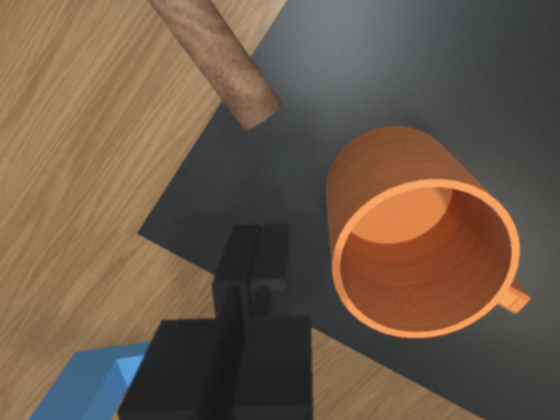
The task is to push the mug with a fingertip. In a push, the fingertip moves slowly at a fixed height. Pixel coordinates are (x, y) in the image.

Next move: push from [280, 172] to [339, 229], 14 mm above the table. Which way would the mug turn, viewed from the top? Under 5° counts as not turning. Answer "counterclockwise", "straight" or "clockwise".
counterclockwise
